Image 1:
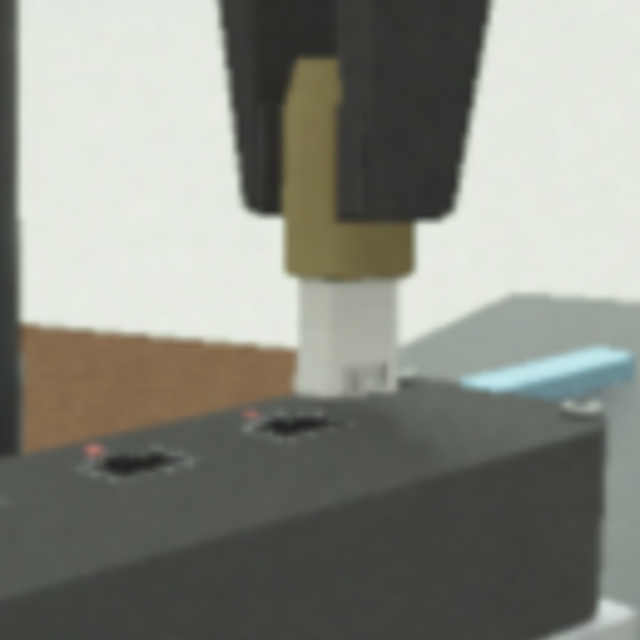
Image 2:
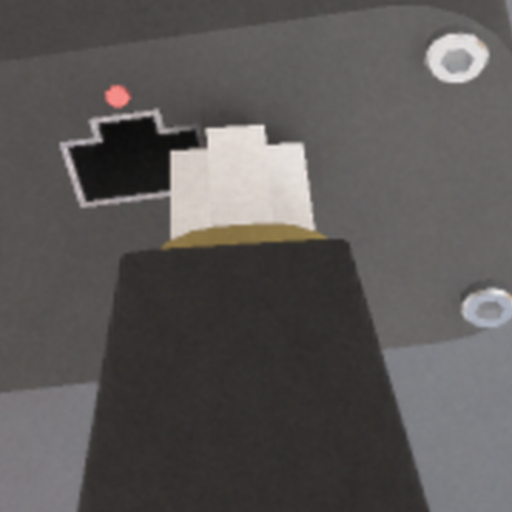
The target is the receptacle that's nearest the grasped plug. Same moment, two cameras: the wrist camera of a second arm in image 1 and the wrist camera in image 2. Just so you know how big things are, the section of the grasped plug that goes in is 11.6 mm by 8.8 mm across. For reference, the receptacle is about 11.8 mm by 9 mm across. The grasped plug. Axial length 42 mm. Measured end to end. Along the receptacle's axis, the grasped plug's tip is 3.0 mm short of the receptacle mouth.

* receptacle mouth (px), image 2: (139, 166)
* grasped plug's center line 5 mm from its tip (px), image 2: (240, 211)

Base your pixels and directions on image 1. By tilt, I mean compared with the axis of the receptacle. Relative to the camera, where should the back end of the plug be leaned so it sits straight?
Toward the camera

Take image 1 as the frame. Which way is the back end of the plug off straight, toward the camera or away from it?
Away from the camera, by 5°.
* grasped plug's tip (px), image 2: (238, 175)

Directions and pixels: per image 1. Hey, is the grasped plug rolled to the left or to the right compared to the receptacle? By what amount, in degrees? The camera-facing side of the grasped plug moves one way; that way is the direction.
left, 8°

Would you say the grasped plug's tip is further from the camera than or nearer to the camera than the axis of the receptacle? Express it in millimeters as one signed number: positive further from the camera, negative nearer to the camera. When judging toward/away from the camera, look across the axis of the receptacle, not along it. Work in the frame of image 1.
7
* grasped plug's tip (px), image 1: (346, 392)
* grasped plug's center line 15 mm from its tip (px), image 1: (349, 277)
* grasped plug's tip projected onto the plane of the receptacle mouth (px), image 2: (238, 153)
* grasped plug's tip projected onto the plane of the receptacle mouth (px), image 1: (346, 414)
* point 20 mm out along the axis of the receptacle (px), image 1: (298, 270)
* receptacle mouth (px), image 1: (297, 426)
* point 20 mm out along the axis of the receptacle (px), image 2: (121, 330)

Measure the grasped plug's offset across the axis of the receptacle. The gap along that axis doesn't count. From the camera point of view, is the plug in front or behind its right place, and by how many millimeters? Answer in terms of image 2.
In front, 2 mm
